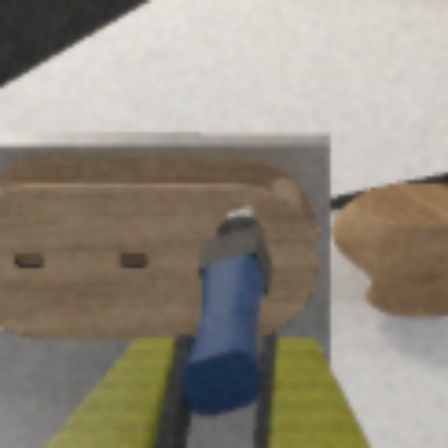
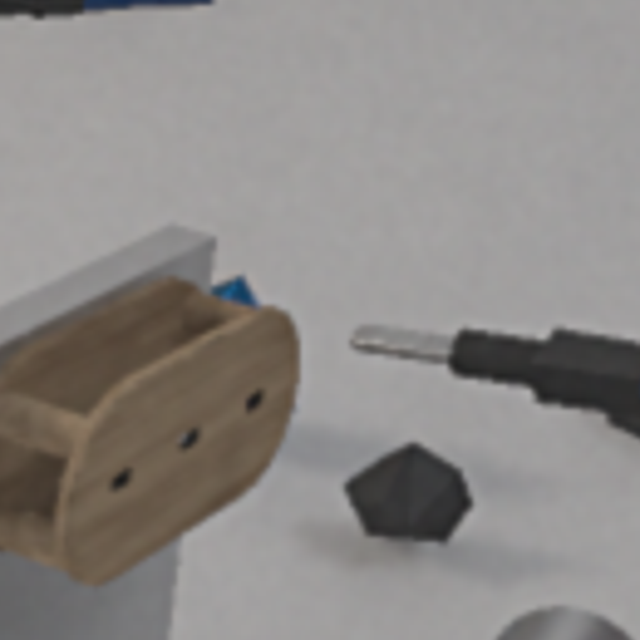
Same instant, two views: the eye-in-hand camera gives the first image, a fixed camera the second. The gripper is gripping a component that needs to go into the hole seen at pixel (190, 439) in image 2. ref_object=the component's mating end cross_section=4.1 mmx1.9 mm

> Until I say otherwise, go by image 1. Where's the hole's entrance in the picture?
(133, 260)

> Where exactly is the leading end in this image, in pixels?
(241, 214)

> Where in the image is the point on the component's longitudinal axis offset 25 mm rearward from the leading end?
(236, 258)

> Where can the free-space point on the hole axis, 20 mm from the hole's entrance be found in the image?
(115, 315)

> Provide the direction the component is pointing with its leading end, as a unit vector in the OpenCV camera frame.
[-0.06, -0.30, 0.95]

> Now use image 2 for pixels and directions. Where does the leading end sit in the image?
(354, 336)

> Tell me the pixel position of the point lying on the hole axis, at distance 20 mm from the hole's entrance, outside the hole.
(346, 490)

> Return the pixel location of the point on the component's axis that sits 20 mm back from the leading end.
(518, 361)

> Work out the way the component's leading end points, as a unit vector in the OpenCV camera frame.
[-0.83, -0.15, 0.53]

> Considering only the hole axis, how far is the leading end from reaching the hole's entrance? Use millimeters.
11 mm

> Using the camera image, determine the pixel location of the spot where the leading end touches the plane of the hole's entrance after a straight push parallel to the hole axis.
(271, 311)

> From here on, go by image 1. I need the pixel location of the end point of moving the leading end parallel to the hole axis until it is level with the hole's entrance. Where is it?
(245, 188)

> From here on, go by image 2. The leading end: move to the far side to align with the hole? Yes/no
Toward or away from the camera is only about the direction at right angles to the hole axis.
no

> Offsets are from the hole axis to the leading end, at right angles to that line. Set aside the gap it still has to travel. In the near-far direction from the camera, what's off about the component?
It's too far from the camera.

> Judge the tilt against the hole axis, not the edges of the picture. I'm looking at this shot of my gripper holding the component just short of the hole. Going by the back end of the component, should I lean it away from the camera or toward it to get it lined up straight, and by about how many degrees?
Away from the camera, 2°

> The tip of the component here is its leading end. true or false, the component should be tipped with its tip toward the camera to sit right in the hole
true

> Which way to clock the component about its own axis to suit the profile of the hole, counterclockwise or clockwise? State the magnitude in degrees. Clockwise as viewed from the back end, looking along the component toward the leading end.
Can't tell exactly from this view: somewhere between 32° clockwise and 1° counterclockwise. A closer look or another angle would help.

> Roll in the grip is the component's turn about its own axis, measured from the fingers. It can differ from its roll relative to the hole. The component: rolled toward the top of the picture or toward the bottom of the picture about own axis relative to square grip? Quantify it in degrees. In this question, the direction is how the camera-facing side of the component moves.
Unclear from this view: probably between 5° down and 38° down. A closer look or another angle would help.

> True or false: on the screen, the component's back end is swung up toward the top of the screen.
True

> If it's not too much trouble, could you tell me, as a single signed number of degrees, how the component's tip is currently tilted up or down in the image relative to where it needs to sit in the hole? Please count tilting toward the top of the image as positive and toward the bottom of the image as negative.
-7°

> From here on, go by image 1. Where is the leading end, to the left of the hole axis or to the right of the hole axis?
right
